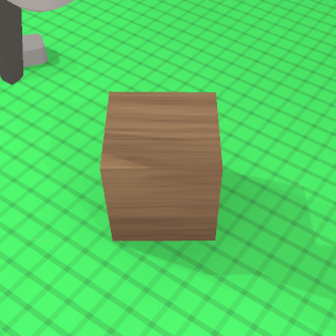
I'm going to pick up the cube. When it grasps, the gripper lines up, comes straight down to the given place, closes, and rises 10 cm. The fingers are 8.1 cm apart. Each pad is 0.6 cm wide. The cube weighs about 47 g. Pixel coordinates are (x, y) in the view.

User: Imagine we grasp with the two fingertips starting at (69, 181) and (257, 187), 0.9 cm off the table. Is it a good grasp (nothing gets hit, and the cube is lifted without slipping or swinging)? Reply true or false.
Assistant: true
